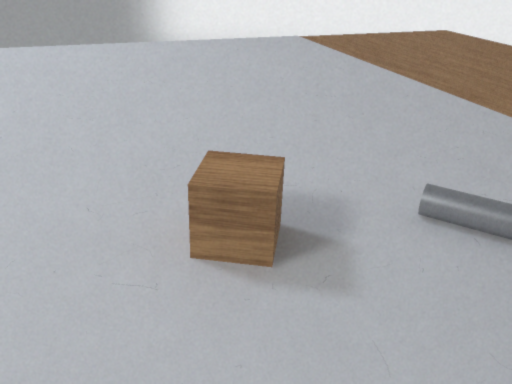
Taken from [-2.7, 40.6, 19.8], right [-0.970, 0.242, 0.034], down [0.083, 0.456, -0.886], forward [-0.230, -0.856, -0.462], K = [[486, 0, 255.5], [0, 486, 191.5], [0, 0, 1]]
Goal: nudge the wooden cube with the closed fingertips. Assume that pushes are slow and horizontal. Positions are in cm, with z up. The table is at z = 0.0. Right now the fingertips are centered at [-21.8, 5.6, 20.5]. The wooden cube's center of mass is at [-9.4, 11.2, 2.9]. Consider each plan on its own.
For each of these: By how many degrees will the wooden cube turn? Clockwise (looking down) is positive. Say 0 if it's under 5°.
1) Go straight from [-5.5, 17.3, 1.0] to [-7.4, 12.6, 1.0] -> 7
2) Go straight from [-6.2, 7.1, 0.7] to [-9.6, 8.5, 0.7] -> 26
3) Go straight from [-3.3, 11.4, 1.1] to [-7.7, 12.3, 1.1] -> -15
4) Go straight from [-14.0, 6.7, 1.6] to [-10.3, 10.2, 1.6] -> 0
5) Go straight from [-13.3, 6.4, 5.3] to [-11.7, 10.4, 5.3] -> 14
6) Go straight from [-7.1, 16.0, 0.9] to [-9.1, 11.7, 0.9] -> 0
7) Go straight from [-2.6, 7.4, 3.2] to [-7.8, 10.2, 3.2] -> 0
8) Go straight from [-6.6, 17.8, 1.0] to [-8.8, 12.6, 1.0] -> 0
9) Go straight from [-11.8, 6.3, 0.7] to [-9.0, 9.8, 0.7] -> -10
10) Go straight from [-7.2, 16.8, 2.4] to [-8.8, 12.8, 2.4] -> 0
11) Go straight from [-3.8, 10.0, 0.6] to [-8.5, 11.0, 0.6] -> 0
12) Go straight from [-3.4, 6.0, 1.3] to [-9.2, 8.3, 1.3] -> 21
